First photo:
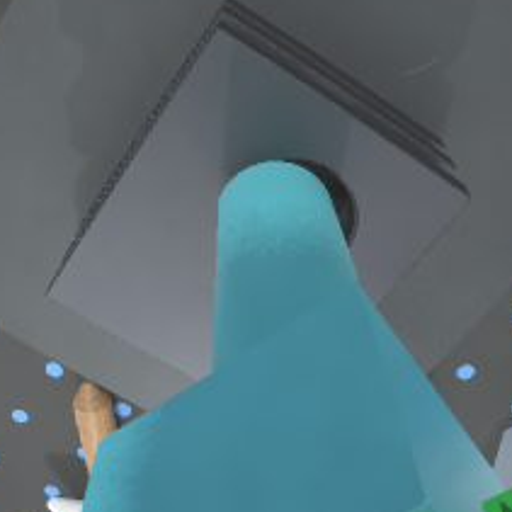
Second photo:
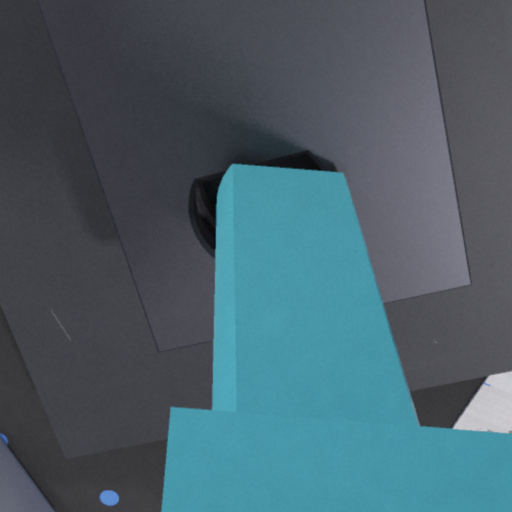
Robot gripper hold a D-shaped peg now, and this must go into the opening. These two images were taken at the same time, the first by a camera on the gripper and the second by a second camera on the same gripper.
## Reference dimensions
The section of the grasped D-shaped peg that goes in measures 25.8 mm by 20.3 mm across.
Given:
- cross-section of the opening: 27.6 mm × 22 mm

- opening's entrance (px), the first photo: [293, 219]
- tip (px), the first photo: [274, 217]
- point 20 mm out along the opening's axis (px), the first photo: [294, 264]
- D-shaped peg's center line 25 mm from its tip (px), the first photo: [281, 264]
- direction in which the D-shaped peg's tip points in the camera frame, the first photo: [0.02, -0.33, 0.94]
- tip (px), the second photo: [282, 203]
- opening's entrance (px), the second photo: [262, 207]
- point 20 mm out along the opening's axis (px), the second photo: [262, 246]
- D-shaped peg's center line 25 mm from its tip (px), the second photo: [291, 267]
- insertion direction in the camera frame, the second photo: [0.07, -0.42, 0.90]
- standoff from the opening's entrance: 2.6 mm
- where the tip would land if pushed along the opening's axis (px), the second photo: [282, 198]
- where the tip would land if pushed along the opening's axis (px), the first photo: [274, 212]
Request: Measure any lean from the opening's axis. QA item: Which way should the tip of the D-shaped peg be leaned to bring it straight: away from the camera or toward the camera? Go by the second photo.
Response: The tip should be leaned 6° away from the camera.
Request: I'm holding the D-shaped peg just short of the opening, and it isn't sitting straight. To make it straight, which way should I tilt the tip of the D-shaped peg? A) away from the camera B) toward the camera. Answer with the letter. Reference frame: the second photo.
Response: A
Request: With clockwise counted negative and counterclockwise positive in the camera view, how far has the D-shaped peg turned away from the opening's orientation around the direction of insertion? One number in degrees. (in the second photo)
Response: -20°
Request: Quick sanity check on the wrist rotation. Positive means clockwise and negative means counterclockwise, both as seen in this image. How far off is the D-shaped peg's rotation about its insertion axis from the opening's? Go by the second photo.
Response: 20°
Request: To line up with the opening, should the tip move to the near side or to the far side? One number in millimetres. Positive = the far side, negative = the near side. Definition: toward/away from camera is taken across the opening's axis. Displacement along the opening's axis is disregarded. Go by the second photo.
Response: 1.7
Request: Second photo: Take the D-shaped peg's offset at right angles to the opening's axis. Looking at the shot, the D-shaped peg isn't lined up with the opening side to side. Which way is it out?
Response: Right
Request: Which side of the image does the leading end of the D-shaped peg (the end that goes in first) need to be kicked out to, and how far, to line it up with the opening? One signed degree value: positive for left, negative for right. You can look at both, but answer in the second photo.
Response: -2°
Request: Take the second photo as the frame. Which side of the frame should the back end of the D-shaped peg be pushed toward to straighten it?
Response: Left
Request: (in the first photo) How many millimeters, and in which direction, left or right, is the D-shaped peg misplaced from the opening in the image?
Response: 4.0 mm, left
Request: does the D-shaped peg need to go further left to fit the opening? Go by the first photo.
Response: no
